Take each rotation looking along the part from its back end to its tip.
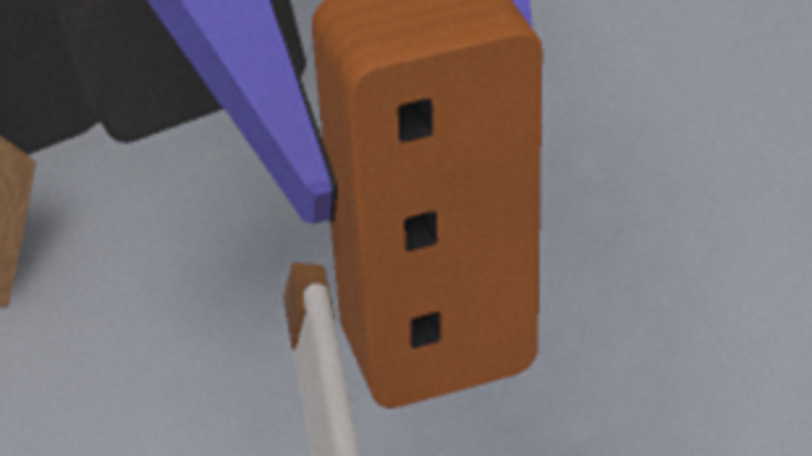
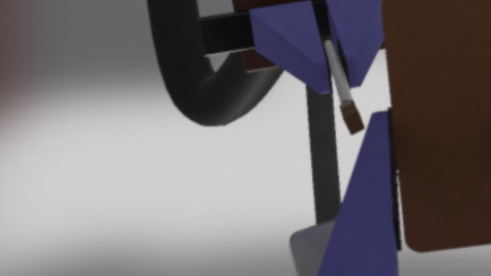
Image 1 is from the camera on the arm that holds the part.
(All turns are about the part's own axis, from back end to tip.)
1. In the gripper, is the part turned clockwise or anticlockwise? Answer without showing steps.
Clockwise

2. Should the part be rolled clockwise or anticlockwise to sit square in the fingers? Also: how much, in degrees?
17° anticlockwise
